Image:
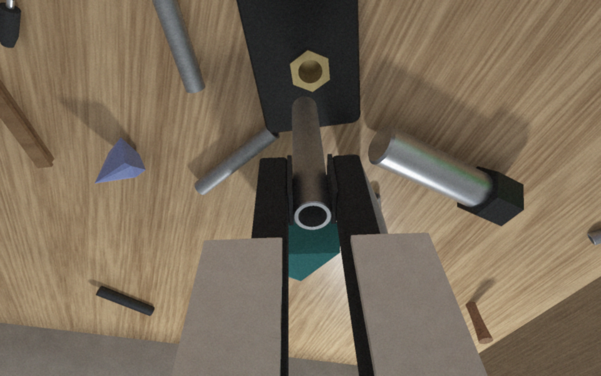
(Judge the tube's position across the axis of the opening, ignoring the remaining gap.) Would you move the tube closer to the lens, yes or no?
Yes
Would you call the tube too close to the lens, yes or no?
No
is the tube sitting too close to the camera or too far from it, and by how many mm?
too far from the camera, 1 mm
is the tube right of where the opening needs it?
no
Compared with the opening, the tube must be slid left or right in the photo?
Right
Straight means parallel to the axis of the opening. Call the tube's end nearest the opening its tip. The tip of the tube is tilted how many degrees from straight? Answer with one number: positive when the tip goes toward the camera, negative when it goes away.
-4°
